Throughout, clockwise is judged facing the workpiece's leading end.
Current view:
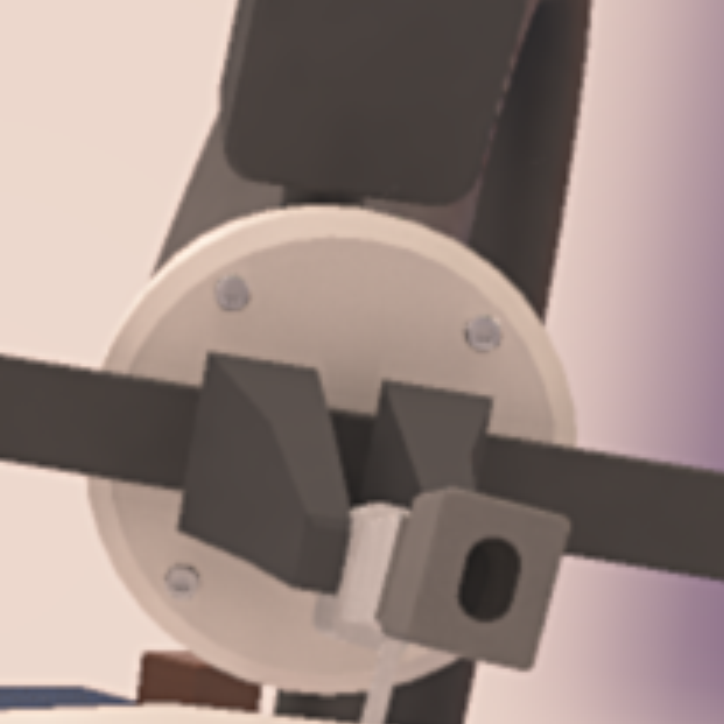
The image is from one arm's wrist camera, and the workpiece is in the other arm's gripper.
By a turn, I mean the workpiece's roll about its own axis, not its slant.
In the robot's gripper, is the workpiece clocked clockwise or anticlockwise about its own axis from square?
clockwise

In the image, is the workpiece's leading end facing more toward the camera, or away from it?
toward

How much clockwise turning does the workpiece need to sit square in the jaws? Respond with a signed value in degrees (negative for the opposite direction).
-5
